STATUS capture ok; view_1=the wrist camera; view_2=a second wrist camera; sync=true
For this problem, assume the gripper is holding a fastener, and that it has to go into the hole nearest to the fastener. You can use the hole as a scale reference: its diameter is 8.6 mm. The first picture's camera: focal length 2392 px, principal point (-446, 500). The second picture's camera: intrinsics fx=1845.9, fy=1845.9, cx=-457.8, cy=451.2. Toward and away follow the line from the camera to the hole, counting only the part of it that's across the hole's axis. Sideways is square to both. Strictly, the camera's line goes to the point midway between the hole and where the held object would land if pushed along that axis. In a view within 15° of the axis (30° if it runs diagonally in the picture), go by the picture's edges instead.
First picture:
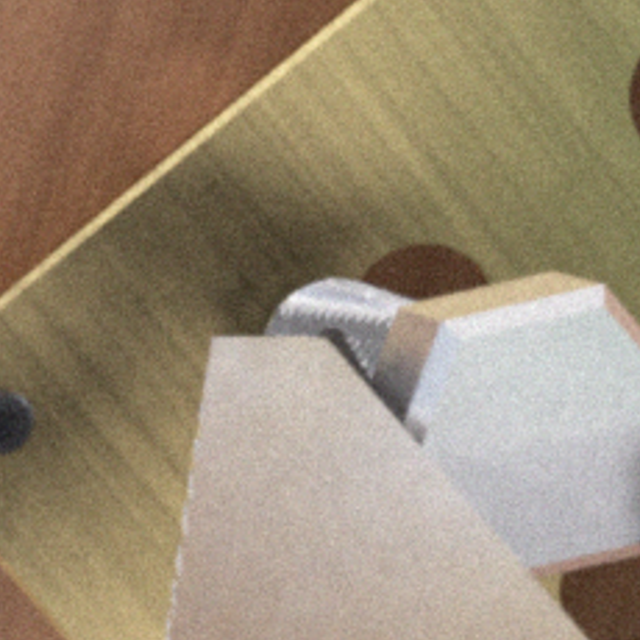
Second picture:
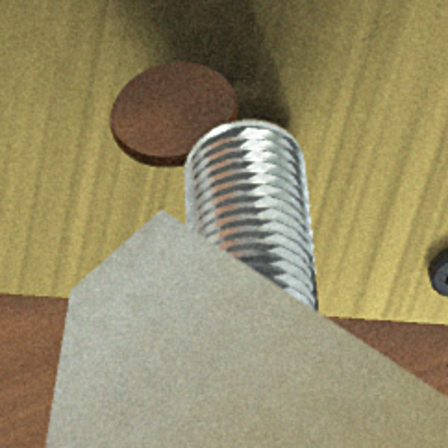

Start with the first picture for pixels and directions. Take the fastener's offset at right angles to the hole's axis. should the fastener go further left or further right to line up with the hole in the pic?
further right
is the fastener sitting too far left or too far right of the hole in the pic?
too far left
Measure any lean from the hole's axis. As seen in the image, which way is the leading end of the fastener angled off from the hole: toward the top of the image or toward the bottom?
bottom
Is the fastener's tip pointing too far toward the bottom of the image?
Yes
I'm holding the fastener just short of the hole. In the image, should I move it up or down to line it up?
up
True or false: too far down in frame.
True
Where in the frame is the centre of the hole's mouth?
(419, 316)
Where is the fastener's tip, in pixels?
(328, 347)
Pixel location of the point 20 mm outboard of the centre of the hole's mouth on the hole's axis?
(557, 401)
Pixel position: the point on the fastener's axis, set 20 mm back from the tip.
(456, 401)
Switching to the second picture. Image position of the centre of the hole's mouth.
(173, 115)
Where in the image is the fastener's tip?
(243, 163)
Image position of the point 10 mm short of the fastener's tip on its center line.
(248, 251)
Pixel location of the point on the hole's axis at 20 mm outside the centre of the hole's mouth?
(200, 281)
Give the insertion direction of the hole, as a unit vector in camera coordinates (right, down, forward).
[0.17, -0.65, 0.74]
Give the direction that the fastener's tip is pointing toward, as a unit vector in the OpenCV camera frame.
[0.22, -0.70, 0.68]
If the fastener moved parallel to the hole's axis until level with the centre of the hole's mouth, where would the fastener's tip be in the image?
(241, 151)
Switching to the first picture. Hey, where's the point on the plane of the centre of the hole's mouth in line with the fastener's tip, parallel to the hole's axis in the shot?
(320, 341)
